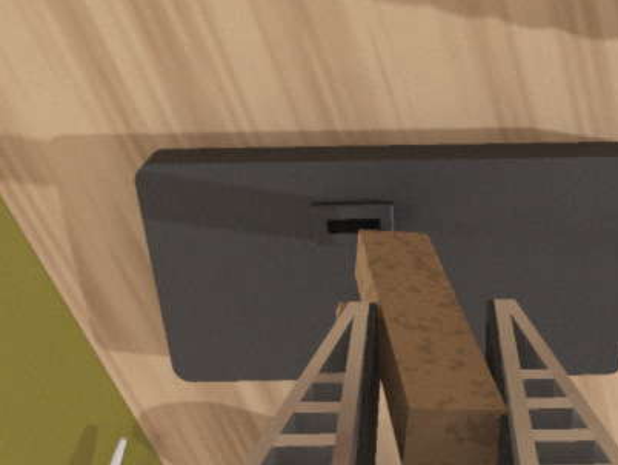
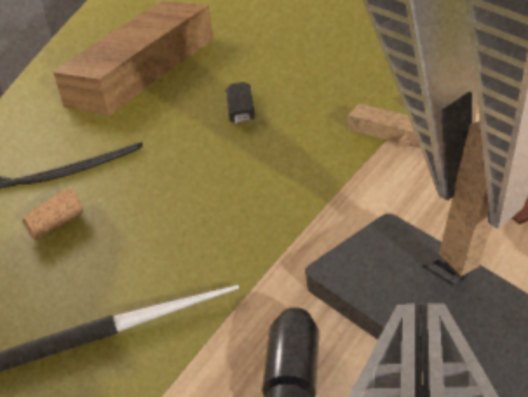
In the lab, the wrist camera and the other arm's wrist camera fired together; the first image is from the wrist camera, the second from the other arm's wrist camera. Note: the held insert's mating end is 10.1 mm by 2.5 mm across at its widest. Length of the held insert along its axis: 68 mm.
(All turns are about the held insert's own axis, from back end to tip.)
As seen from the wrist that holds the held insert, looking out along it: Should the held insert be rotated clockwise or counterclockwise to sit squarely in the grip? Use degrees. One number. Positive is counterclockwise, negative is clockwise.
+8
